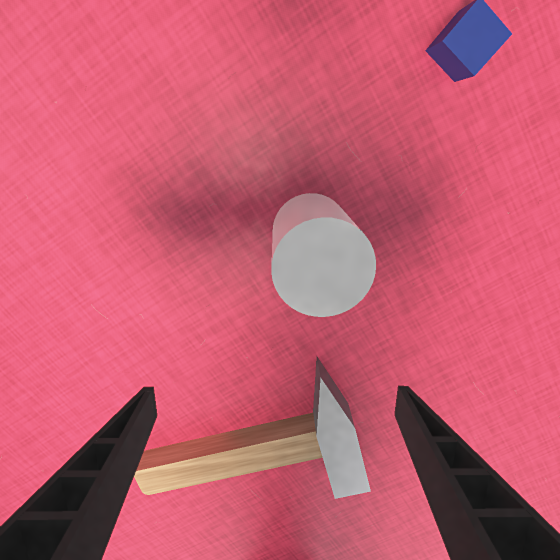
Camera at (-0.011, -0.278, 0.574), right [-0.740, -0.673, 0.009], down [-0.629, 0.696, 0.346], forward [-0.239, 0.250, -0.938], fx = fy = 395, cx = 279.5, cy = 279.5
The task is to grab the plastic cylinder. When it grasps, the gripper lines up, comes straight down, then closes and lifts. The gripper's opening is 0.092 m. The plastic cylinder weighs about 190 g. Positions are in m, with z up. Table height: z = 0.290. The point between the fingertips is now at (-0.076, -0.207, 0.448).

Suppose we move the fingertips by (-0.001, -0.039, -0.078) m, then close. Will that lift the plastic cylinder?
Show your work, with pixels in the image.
Open fingertips: (240, 266) and (409, 266)
Their height above the table: 0.080 m
Way in: clear.
The fingers overlap it by 0.007 m from their tips.
Width at the pads: 0.054 m
Once gripped, the pads press on it head-on.
Weight: about 190 g
Center of mass: (315, 247), 0.001 m horizontally from the middle of where it's gripped
The pads can hold that.
Answer: Yes
